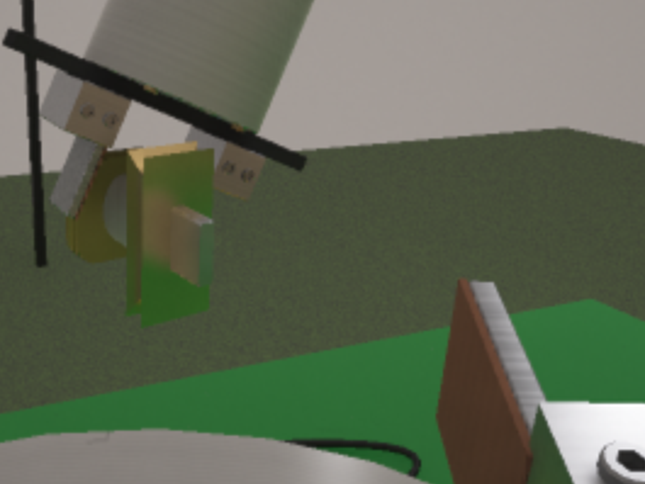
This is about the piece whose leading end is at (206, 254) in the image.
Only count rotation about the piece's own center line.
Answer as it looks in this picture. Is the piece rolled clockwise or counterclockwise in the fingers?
counterclockwise
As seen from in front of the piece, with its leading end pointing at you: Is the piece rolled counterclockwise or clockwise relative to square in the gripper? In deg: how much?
counterclockwise, 25°
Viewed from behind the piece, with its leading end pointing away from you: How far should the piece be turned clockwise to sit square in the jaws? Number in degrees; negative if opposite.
-25
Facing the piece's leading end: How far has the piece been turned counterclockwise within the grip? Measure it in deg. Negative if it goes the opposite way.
25
